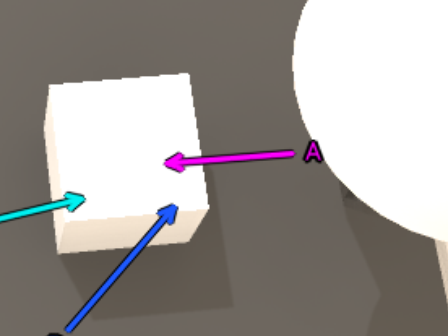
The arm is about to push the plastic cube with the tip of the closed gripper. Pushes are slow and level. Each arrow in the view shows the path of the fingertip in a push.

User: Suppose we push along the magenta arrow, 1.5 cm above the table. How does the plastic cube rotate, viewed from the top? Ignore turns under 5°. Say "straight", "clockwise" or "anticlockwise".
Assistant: straight
